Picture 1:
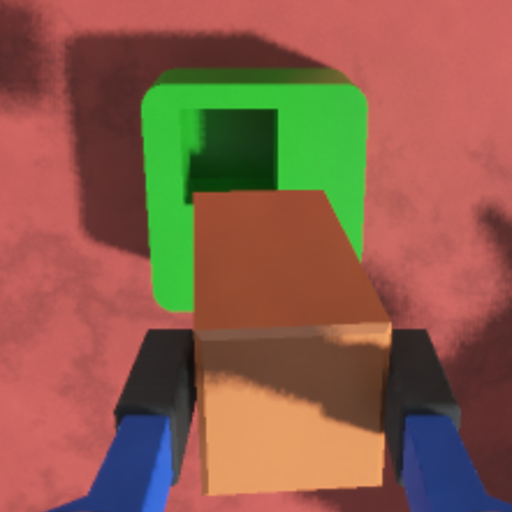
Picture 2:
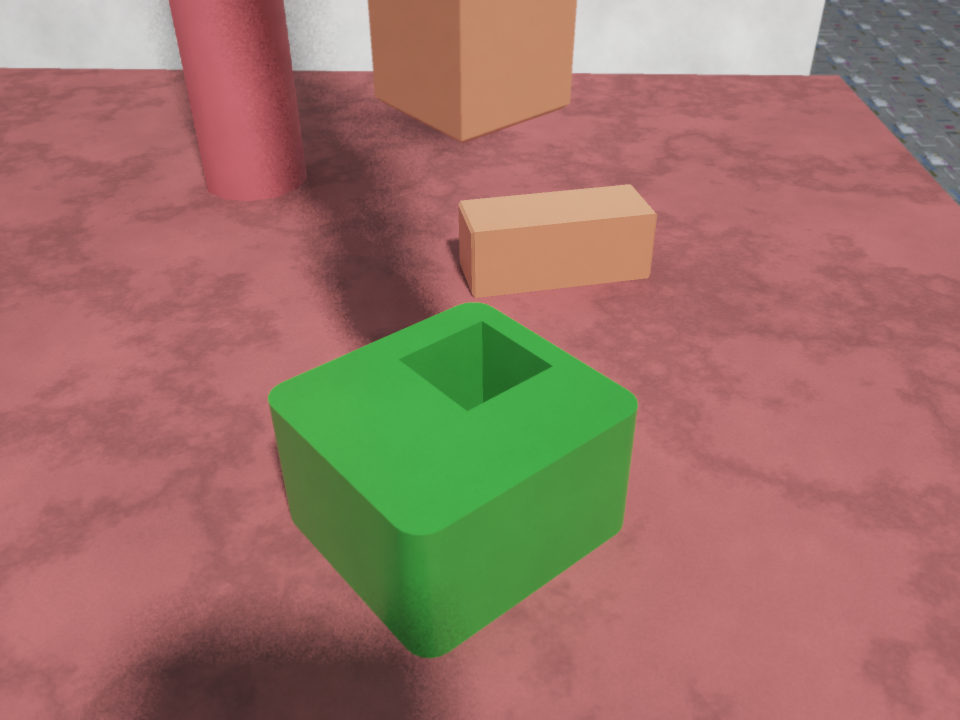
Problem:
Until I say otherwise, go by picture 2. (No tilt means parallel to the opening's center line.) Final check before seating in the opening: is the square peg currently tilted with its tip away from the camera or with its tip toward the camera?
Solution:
It is tilted with its tip 3.3° away from the camera.
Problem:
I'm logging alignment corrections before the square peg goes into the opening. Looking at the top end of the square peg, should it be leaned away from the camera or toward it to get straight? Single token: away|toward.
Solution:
away
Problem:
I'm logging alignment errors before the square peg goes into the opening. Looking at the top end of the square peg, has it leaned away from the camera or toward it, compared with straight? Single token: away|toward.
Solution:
toward
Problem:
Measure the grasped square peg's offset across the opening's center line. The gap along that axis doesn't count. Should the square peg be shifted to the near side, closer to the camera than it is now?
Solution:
No
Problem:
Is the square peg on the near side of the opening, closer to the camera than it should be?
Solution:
Yes
